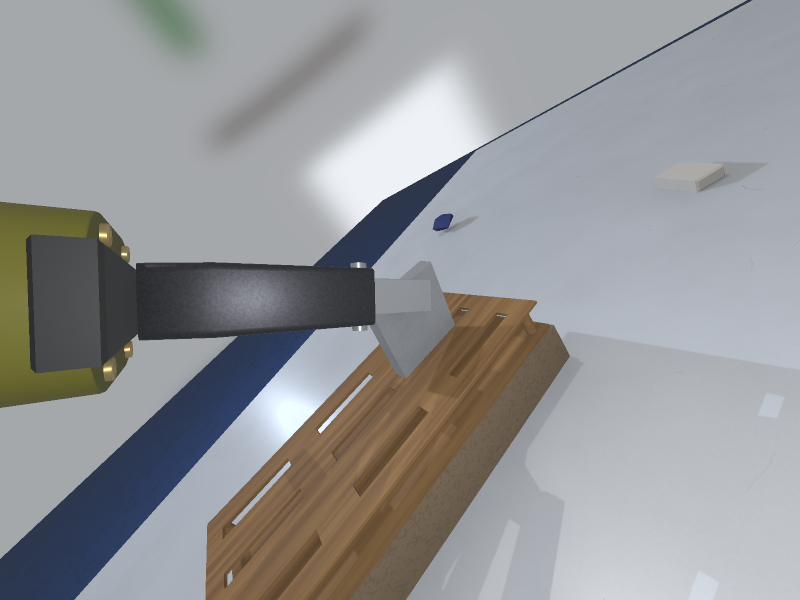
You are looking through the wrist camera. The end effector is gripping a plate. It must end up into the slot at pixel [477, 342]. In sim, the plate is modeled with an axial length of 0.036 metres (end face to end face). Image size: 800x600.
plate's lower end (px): (427, 348)
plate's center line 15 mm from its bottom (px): (415, 324)
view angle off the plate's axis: 51°
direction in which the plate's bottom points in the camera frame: [0.37, 0.79, 0.48]
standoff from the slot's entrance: 4.3 mm
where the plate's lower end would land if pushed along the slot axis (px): (431, 354)
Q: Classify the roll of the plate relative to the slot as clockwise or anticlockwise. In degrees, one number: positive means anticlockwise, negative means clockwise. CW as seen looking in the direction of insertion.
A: 7
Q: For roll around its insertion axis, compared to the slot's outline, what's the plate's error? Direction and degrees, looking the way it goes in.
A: Counterclockwise 7°
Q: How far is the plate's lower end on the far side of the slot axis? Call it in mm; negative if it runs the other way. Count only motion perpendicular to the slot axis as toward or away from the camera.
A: 12.6
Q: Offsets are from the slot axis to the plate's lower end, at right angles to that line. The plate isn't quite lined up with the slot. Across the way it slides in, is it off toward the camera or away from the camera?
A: away
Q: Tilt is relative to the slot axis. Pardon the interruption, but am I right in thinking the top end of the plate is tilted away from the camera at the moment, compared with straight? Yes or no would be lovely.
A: No
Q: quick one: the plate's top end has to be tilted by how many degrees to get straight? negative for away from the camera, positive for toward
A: -6°
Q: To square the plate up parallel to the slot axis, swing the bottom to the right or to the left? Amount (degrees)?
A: 11° right
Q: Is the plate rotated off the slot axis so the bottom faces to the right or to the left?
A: left
